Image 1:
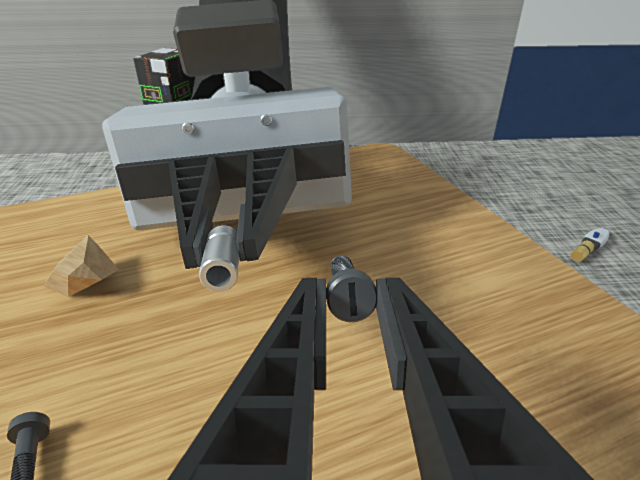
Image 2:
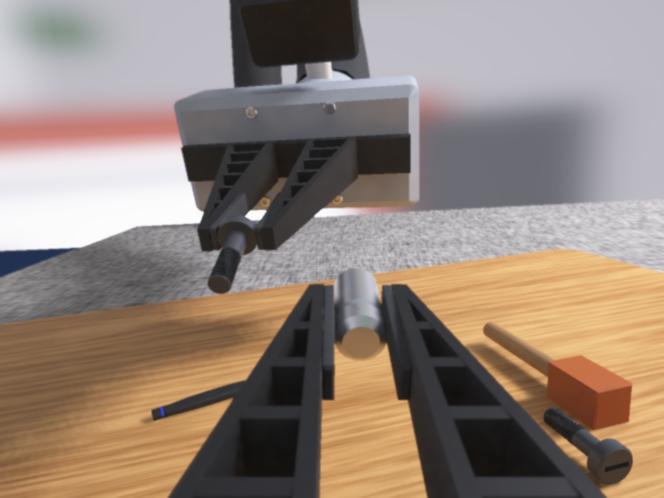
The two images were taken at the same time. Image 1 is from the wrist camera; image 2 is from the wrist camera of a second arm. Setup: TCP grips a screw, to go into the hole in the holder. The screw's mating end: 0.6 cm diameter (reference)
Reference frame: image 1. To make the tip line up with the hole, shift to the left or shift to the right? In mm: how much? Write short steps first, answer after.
Tip at (341, 265), hole at (218, 276)
Gap along the axis ≈ 1.9 mm
Pushed straight in, it lands at (340, 262)
Its miss has a component of 122.4 px to the right
Scale that way ≈ 3.69 px/mm
Offset = 122.4 / 3.69 = 33.2 mm
So: 33.2 mm left

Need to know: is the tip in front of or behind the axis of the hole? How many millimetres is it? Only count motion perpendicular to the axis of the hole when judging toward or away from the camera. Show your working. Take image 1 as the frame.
Image 1: tip at (341, 265), hole at (218, 276)
Image 2: tip at (218, 285), hole at (355, 287)
Let g be the gap along the axis, d the offset away from image 1's camera, and s the offset to the right in image 1
s ≈ 33.2 mm
In image 1 it looks -7.5 mm out along the axis: 0.5 g + 0.83 d - 0.23 s = -7.5
In image 2 it looks 3.7 mm out along the axis: 0.45 g - 0.89 d + 0.06 s = 3.7
Solving: g = 1.9 mm, d = -1.0 mm
So: 1.0 mm in front

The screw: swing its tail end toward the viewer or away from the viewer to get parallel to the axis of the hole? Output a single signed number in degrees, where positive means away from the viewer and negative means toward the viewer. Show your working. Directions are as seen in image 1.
Tip at (341, 265)
20 mm back along its center line: (349, 291)
If it were straight, that would be at (355, 306)
The difference has a component of 14.8 px toward the viewer
At about 3.67 px/mm, that's 14.8 / 3.67 = 4.0 mm
Its tail end leans asin(4.0 / 20) = 12° that way, so its tip points away from the viewer
So: 12

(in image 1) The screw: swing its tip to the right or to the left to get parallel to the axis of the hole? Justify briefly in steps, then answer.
Tip at (341, 265)
20 mm back along its center line: (349, 291)
If it were straight, that would be at (355, 306)
The difference has a component of 4.8 px to the left
At about 4.3 px/mm, that's 4.8 / 4.3 = 1.1 mm
Its tail end leans asin(1.1 / 20) = 3° that way, so its tip points to the right
So: Left

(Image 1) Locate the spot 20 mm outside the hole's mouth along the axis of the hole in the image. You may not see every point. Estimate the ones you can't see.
(211, 319)

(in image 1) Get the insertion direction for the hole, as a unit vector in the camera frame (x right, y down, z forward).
[-0.12, -0.43, 0.90]

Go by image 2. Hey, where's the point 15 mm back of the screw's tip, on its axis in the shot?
(232, 251)

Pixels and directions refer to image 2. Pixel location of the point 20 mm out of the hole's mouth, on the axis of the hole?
(352, 255)

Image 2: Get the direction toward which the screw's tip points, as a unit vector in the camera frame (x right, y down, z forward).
[-0.05, 0.55, -0.83]

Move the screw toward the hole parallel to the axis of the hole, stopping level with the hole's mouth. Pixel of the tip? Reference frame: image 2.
(217, 288)

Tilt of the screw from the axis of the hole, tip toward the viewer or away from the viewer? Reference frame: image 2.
Away

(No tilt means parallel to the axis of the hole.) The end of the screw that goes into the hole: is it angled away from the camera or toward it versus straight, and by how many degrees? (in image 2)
Away from the camera, 12°
